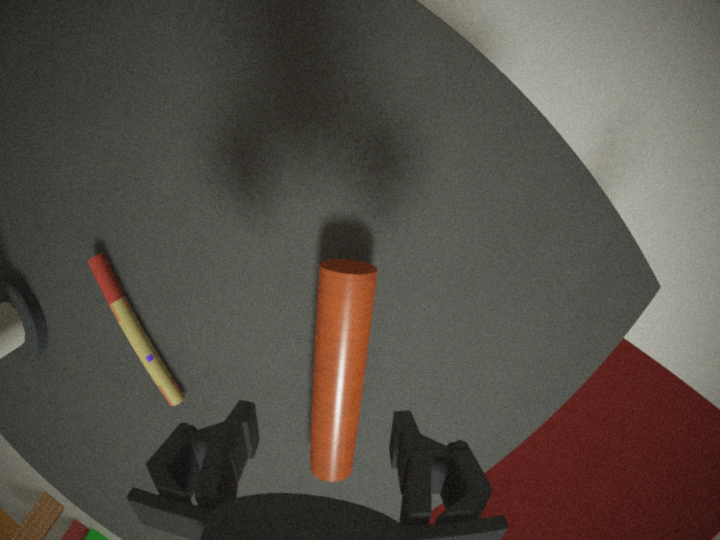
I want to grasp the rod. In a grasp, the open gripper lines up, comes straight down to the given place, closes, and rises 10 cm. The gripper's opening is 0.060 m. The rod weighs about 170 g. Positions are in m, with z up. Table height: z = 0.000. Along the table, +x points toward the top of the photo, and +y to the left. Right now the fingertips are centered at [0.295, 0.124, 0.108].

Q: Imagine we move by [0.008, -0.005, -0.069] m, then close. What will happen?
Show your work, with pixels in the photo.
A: Open fingertips: [292, 340] and [390, 344]
Their height above the table: 0.039 m
Way in: clear.
Between the pads: nothing. They close 0.003 m short of it.
Answer: The fingers miss it, and close on air.

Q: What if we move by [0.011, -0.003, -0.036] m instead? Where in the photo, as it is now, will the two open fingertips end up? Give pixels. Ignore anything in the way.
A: [276, 361] and [391, 367]

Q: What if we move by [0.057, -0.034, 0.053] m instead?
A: [308, 386] and [548, 383]

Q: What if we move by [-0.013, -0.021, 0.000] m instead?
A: [304, 444] and [433, 446]

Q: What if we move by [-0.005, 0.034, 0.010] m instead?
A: [184, 435] and [312, 452]

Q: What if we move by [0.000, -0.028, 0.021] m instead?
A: [313, 458] and [463, 457]

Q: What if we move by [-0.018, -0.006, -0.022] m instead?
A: [283, 422] and [396, 427]

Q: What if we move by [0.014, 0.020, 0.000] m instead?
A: [210, 392] and [344, 405]

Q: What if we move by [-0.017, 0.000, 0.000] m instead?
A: [263, 447] and [389, 455]
